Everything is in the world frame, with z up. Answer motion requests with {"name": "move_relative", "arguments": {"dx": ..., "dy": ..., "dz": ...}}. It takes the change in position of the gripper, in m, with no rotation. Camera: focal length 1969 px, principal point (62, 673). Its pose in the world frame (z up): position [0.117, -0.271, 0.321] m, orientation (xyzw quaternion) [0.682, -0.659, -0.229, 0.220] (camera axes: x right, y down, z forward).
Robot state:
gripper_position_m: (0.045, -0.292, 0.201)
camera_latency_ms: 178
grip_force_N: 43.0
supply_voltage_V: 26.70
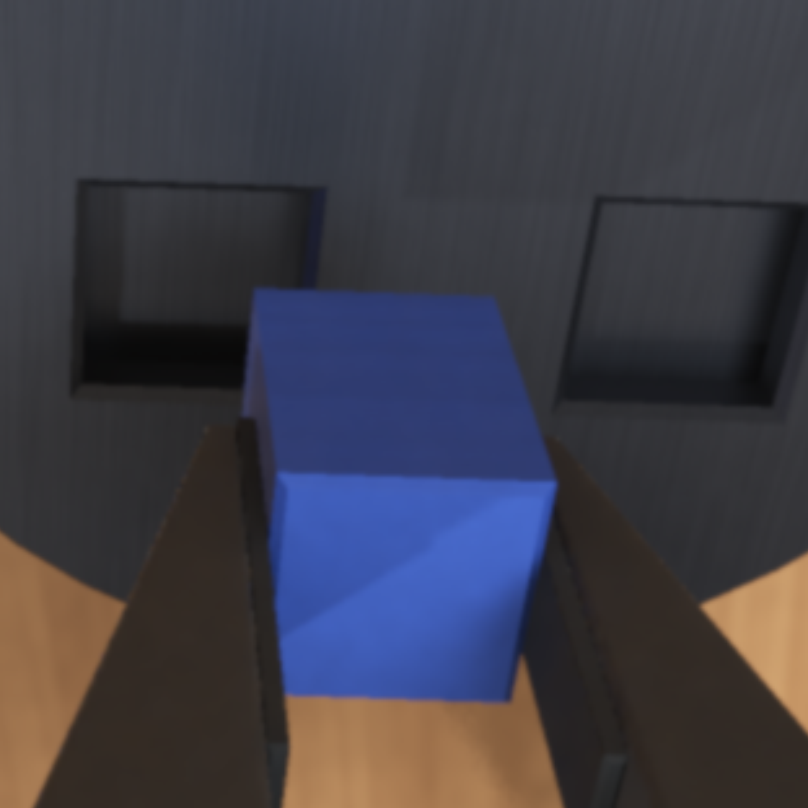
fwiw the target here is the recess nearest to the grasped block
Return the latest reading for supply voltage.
26.70 V
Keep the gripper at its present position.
{"name": "move_relative", "arguments": {"dx": 0.000, "dy": 0.000, "dz": 0.000}}
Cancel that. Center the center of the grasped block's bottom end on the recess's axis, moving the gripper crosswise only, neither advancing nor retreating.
{"name": "move_relative", "arguments": {"dx": -0.006, "dy": 0.011, "dz": 0.000}}
